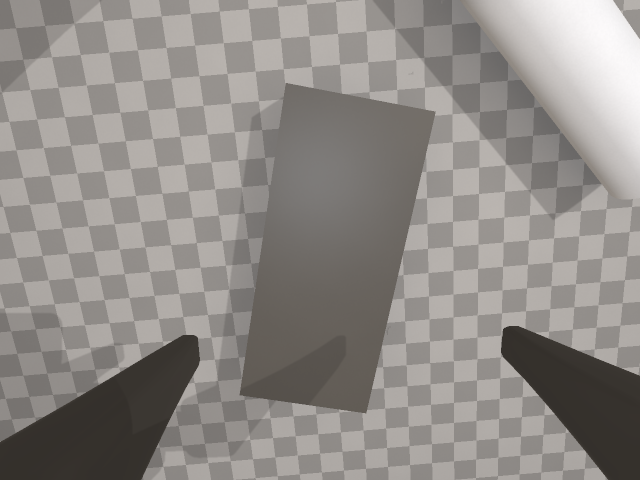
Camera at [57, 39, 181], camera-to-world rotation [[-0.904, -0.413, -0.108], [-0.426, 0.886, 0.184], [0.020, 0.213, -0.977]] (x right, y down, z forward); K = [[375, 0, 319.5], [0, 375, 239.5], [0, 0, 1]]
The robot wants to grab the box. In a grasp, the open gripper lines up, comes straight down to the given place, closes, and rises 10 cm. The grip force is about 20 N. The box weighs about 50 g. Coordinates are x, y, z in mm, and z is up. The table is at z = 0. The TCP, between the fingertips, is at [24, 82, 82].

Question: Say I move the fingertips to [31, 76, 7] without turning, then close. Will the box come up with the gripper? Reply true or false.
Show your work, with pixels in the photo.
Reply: Open fingertips: [236, 256] and [420, 251]
Their height above the table: 7 mm
Way in: clear.
The fingers overlap it by 16 mm from their tips.
Width at the pads: 63 mm
Once gripped, the pads press on it about 10° from head-on.
Weight: about 50 g
Center of mass: [328, 257], 1 mm horizontally from the middle of where it's gripped
The pads can hold that.
Answer: true

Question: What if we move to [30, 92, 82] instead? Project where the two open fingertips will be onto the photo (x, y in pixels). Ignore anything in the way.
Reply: [168, 369] and [468, 361]

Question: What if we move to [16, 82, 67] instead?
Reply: [235, 335] and [500, 328]

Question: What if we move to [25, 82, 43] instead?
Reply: [226, 299] and [452, 293]

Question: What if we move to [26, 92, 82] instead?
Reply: [179, 375] and [477, 367]

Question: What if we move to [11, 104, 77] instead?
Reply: [216, 414] and [493, 405]

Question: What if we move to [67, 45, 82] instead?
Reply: [96, 168] and [435, 161]

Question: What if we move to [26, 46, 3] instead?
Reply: [271, 202] and [455, 198]

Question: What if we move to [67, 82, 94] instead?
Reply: [18, 306] and [378, 297]
